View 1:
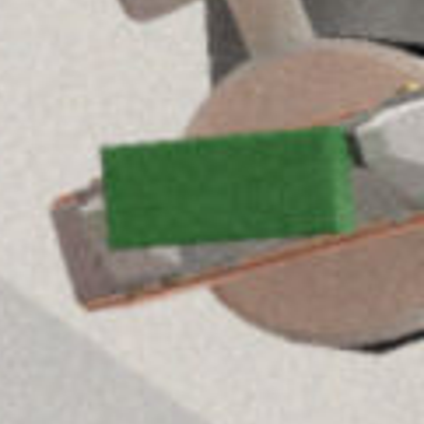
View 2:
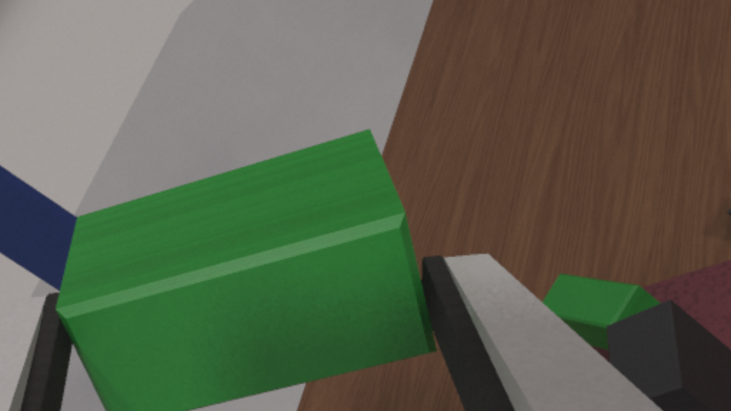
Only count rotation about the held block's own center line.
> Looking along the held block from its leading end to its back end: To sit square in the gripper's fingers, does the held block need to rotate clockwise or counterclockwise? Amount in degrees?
Counterclockwise, 12°
